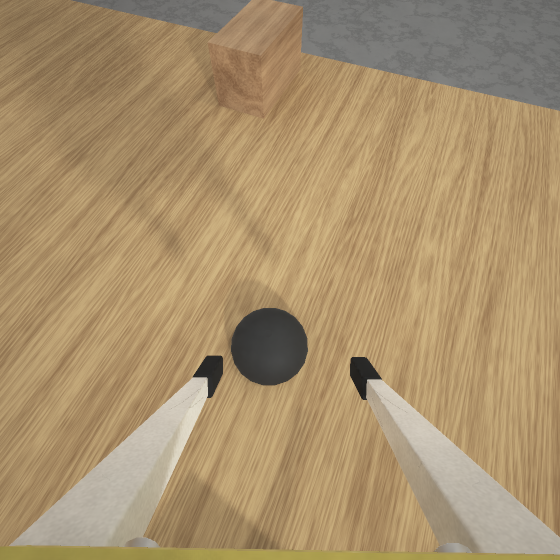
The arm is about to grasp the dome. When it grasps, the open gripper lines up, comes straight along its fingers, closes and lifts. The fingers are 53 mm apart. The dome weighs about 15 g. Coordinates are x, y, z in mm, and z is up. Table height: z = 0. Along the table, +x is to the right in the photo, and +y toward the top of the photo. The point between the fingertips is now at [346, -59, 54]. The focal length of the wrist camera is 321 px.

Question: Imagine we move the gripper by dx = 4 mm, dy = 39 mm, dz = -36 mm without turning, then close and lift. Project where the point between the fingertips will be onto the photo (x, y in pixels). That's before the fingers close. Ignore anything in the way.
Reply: [291, 311]

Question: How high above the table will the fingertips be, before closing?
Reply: 19 mm

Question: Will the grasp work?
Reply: No
